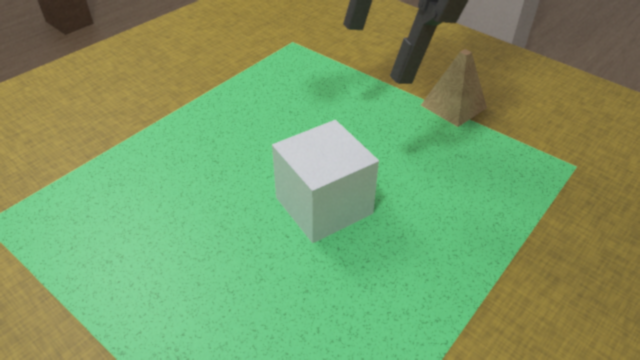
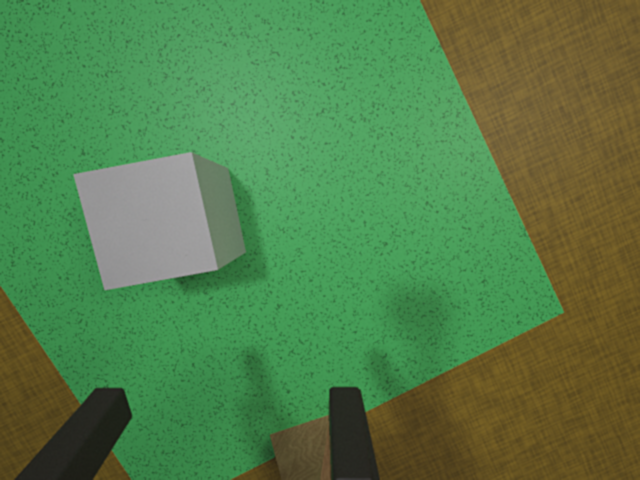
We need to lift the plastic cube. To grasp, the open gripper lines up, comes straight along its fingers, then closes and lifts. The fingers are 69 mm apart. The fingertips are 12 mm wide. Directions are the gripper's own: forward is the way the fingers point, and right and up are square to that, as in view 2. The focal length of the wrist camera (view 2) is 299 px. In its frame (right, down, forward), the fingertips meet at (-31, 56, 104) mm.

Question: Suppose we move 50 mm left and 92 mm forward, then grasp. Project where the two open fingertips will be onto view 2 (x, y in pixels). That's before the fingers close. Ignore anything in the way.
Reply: (136, 276) and (245, 276)

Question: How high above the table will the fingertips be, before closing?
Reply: 7 mm

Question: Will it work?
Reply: No

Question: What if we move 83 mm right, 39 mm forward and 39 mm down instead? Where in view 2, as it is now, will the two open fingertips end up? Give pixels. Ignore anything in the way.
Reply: (352, 390) and (485, 390)

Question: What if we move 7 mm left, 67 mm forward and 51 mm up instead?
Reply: (171, 208) and (312, 208)

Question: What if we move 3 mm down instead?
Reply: (131, 408) and (328, 407)

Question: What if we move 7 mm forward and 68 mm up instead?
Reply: (88, 207) and (329, 207)
